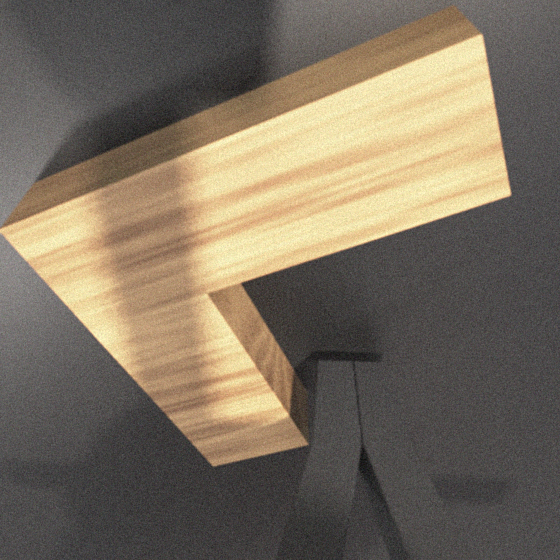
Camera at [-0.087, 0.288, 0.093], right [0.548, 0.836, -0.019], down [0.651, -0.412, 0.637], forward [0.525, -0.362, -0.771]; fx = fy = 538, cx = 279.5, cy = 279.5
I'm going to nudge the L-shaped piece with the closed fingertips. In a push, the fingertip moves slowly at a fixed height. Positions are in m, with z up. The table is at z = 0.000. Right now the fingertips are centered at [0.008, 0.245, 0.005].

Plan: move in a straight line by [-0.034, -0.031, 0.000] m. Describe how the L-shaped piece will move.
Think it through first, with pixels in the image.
The push goes from [350, 374] to [165, 341].
In the image, it goes mostly left.
The center of mass is at [232, 270]. Projected to the push's height, it's at [234, 260].
The push's line passes below the center of mass.
Pushing left, below the center of mass, turns it clockwise.
Answer: It slides, and turns clockwise by about 40° (seen from above).

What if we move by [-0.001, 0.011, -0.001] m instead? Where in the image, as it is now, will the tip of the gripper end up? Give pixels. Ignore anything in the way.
[389, 351]

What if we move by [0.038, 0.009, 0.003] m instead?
[447, 446]
